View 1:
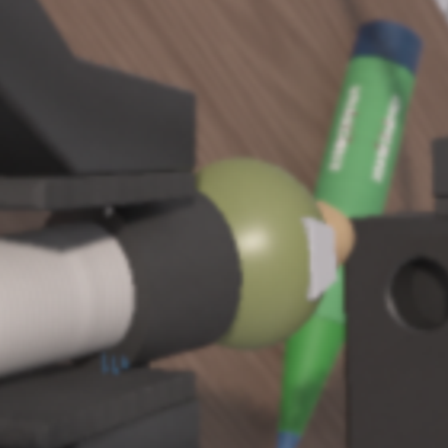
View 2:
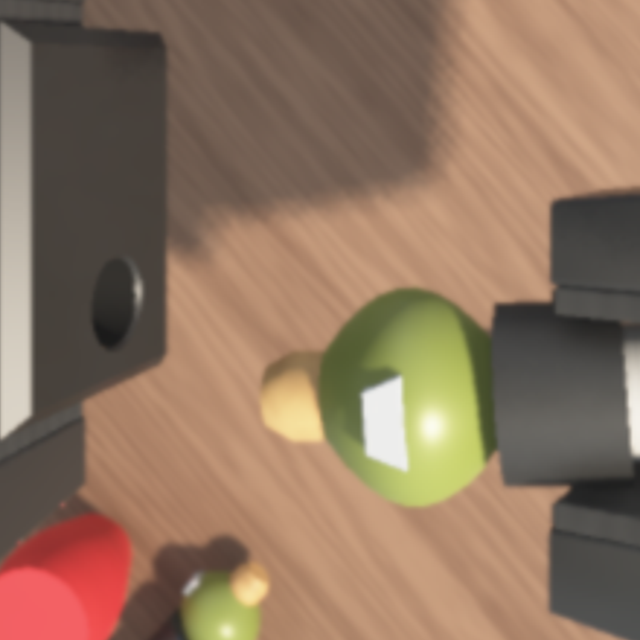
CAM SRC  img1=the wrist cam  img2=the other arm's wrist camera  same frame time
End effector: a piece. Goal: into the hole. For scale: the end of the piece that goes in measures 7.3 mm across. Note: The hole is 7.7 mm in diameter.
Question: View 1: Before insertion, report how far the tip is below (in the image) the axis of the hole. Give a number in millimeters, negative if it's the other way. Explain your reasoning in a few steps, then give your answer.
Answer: Tip at [333, 235], hole at [420, 294]
Gap along the axis ≈ 13.5 mm
Pushed straight in, it lands at [402, 226]
Its miss has a component of 70.0 px toward the top of the picture
Scale that way ≈ 9.4 px/mm
Offset = 70.0 / 9.4 = 7.4 mm
Answer: -7.4

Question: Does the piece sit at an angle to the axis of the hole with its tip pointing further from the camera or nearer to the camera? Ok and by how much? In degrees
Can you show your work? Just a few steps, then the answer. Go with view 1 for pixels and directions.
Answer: Tip at [333, 235]
30 mm back along its center line: [81, 288]
If it were straight, that would be at [122, 262]
The difference has a component of 49.2 px further from the camera
At about 9.75 px/mm, that's 49.2 / 9.75 = 5.0 mm
Its back end leans asin(5.0 / 30) = 10° that way, so its tip points nearer to the camera
Answer: Nearer, 10 degrees

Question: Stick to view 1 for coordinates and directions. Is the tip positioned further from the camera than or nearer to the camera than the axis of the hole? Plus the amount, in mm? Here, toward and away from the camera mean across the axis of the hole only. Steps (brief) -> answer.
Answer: View 1: tip at [333, 235], hole at [420, 294]
View 2: tip at [268, 395], hole at [117, 302]
Let g be the gap along the axis, d the offset away from view 1's camera, and s the offset downward in view 1
s ≈ -7.4 mm
In view 1 it looks 6.9 mm out along the axis: 0.5 g + 0.87 d + 0.05 s = 6.9
In view 2 it looks 13.5 mm out along the axis: 0.86 g + 0.47 d - 0.19 s = 13.5
Solving: g = 13.8 mm, d = 0.4 mm
Answer: Further, 0.4 mm
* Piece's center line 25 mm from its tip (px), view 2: [571, 392]
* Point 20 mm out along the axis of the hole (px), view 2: [332, 320]
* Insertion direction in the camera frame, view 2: [-0.93, 0.00, 0.38]
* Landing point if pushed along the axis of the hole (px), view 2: [128, 380]

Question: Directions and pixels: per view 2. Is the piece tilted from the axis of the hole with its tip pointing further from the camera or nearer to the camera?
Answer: Nearer
